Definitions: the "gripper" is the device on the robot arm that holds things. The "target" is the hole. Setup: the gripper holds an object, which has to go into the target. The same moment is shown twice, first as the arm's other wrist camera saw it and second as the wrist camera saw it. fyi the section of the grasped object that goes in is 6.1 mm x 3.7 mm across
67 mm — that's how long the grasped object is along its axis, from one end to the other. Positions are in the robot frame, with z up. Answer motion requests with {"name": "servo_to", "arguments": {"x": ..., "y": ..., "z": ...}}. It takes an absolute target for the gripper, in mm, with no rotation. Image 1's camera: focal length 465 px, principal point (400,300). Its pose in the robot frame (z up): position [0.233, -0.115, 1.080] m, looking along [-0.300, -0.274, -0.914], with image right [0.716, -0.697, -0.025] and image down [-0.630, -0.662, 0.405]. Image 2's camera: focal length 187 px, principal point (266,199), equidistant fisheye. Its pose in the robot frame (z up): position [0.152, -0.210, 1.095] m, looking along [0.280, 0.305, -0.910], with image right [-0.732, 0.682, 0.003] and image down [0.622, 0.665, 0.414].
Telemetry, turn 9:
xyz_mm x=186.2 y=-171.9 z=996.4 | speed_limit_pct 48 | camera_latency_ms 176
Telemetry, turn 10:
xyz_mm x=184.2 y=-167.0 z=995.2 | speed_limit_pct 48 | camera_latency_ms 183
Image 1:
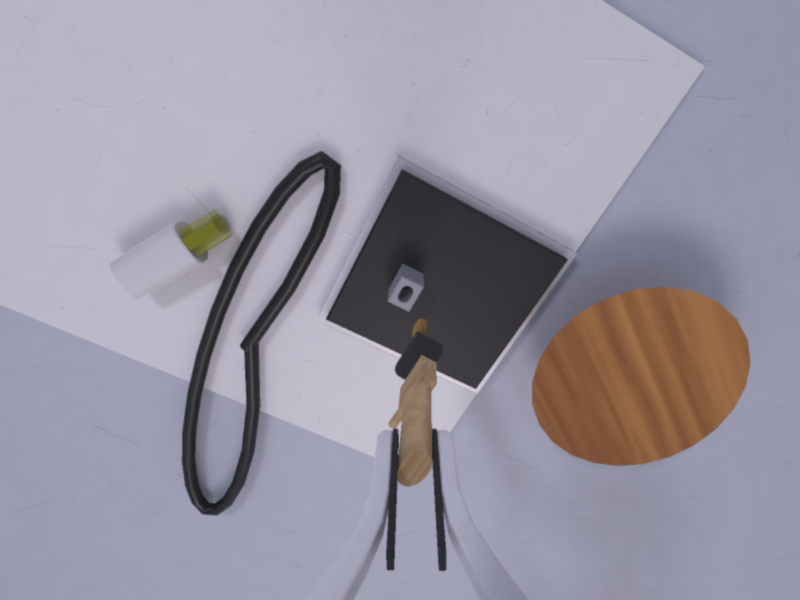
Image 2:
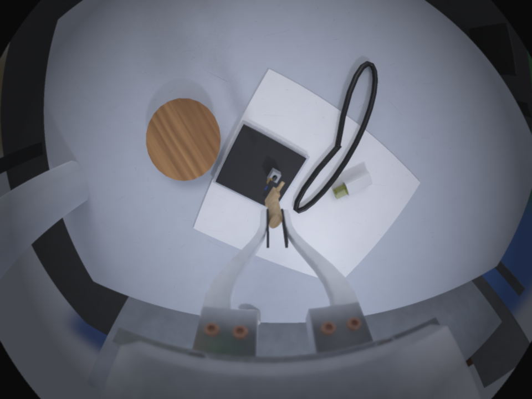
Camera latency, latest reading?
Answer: 183 ms

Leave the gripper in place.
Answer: {"name": "servo_to", "arguments": {"x": 184.2, "y": -167.0, "z": 995.2}}
